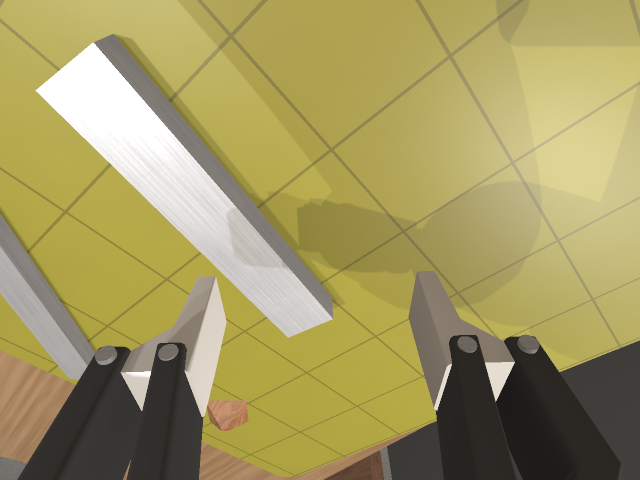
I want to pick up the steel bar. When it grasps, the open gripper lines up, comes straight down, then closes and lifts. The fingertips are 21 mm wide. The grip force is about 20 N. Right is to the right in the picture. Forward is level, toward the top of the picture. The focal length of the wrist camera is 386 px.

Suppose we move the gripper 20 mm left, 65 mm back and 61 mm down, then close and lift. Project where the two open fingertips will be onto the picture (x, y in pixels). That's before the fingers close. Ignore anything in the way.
[224, 303] and [336, 300]

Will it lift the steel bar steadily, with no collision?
No.

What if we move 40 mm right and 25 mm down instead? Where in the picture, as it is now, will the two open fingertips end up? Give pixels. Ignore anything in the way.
[339, 251] and [503, 247]

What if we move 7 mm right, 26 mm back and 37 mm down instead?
[261, 280] and [401, 277]

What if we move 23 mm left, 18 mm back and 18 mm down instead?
[176, 299] and [336, 296]

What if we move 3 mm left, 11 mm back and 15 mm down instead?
[226, 291] and [391, 286]

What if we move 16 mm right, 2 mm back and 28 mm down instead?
[276, 251] and [437, 247]

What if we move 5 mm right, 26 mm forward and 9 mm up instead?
[220, 257] and [452, 251]

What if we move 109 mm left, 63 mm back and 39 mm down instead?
[35, 336] and [160, 333]

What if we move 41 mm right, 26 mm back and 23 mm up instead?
[349, 406] and [542, 401]
